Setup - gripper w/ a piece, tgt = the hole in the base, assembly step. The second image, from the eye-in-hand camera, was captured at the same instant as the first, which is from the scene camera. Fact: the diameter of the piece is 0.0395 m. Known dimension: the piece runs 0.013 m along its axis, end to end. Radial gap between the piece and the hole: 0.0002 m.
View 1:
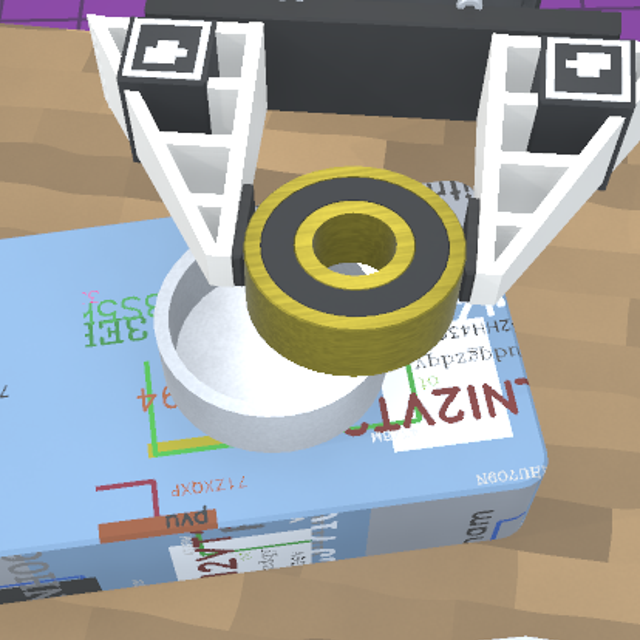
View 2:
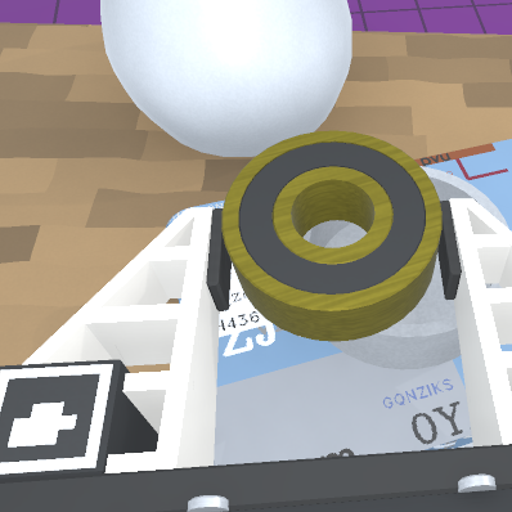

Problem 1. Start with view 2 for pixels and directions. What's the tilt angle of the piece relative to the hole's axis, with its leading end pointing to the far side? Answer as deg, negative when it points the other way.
+5
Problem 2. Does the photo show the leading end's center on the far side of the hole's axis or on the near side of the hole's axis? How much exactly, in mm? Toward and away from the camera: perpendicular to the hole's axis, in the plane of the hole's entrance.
4.9 mm to the near side
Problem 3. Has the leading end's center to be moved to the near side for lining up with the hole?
No
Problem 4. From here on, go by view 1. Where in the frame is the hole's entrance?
(272, 313)
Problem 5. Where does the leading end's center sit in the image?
(350, 292)
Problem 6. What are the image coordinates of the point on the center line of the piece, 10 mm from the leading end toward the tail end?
(353, 254)
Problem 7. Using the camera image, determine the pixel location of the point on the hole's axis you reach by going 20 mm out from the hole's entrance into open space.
(269, 243)
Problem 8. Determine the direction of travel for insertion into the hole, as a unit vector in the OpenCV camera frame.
[0.05, 0.39, 0.92]
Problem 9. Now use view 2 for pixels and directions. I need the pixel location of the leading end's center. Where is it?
(336, 251)
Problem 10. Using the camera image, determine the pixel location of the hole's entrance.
(405, 242)
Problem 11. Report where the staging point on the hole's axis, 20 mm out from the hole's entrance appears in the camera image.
(412, 171)
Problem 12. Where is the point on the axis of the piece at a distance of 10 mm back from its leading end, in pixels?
(333, 221)
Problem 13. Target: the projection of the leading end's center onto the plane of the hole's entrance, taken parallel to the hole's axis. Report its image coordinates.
(337, 260)
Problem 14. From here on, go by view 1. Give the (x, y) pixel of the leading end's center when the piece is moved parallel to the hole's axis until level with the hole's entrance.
(350, 302)
